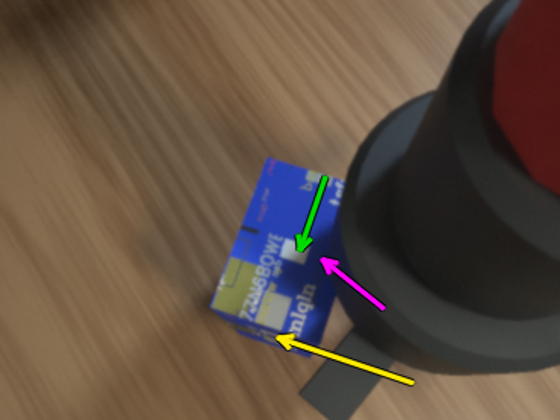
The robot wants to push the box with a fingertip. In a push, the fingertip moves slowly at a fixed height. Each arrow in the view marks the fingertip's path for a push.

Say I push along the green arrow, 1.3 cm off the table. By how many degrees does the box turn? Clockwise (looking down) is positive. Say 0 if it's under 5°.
0
